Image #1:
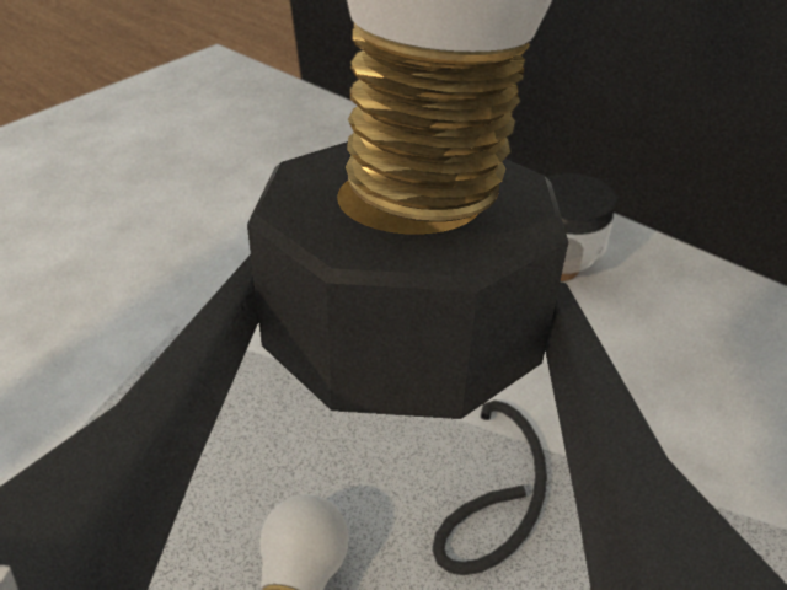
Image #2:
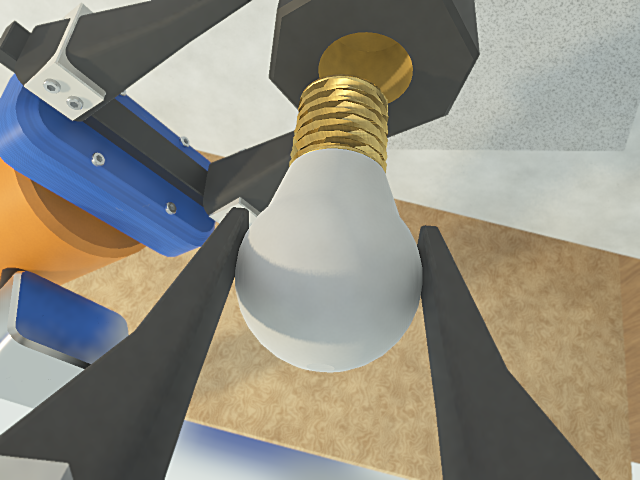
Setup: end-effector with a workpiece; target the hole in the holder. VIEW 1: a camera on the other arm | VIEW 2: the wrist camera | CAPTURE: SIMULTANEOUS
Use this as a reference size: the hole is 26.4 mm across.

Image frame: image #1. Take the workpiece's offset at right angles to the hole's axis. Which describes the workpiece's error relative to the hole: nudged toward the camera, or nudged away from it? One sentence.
It's nudged toward the camera.
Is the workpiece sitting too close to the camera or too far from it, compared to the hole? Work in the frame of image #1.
Too close
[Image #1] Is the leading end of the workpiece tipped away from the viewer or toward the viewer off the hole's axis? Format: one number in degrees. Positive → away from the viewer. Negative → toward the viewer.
2
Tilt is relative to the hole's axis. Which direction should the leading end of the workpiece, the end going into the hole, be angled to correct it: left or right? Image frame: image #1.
right
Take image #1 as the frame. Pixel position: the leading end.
[423, 184]
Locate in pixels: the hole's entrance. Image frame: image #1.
[409, 197]
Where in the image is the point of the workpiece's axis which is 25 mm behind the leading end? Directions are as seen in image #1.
[441, 28]
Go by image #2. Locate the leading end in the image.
[343, 105]
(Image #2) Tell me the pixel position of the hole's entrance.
[365, 72]
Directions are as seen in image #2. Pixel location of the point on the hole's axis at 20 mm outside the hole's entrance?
[361, 124]
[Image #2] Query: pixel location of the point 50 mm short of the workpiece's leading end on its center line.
[329, 262]
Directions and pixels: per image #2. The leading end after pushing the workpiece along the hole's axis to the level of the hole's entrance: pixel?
[345, 89]
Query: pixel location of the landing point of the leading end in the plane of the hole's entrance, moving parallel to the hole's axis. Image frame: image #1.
[421, 219]
